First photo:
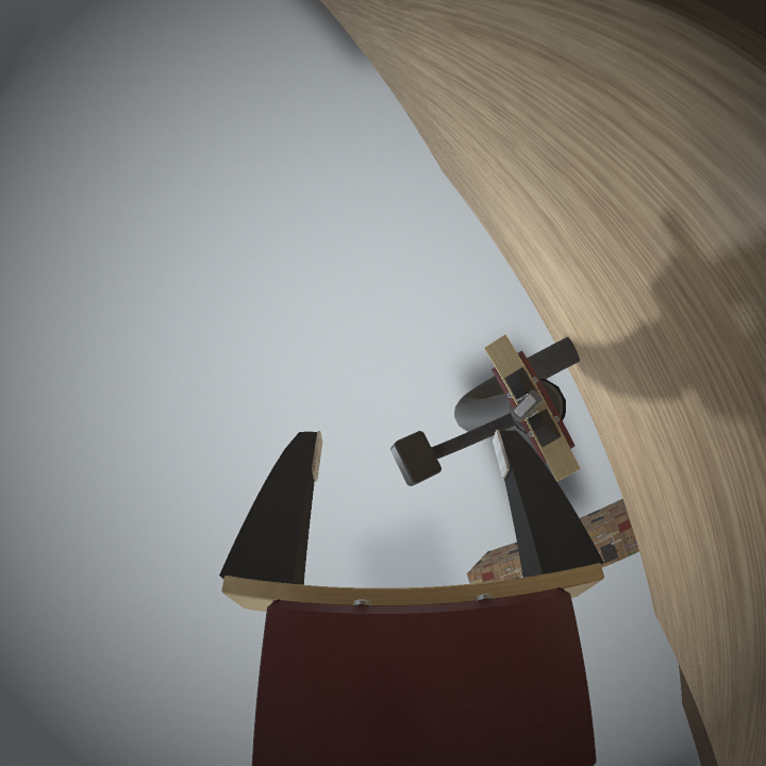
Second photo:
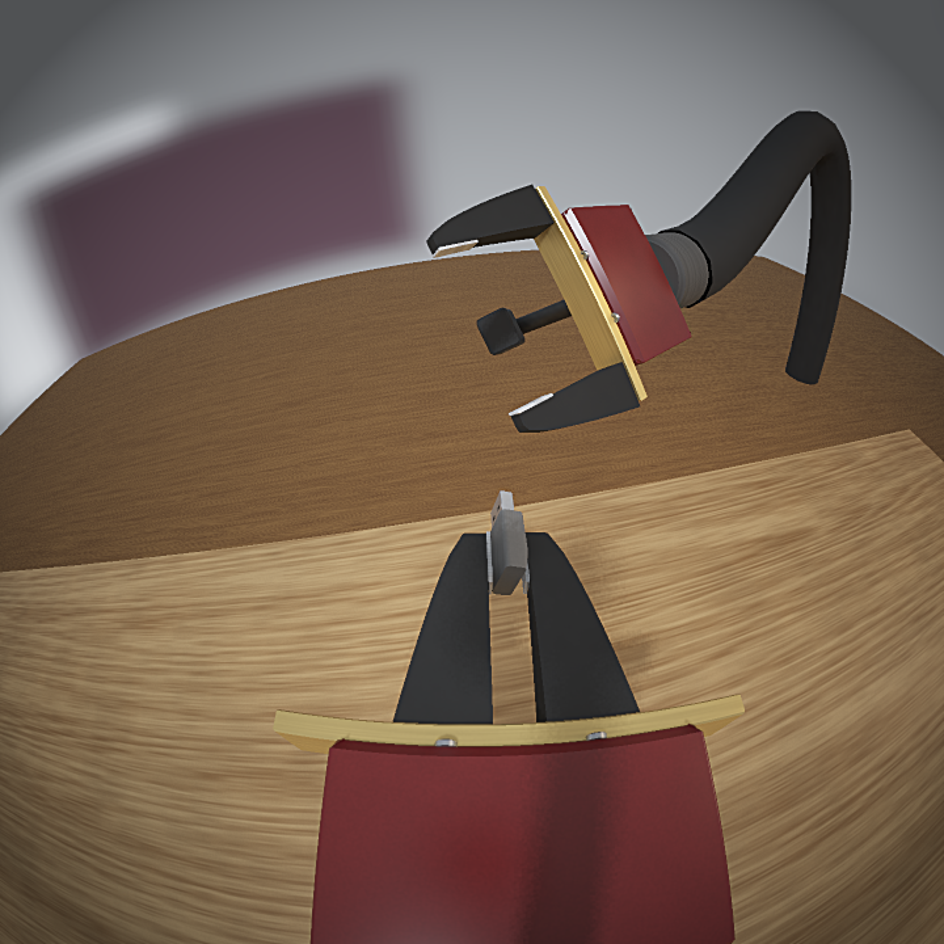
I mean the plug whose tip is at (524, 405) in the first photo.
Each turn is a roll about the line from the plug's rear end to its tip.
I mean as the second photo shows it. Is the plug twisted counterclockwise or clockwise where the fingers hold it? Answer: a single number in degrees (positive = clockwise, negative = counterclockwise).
15
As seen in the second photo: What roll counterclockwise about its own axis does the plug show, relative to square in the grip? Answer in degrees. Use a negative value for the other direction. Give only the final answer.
-15
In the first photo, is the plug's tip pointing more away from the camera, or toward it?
Toward
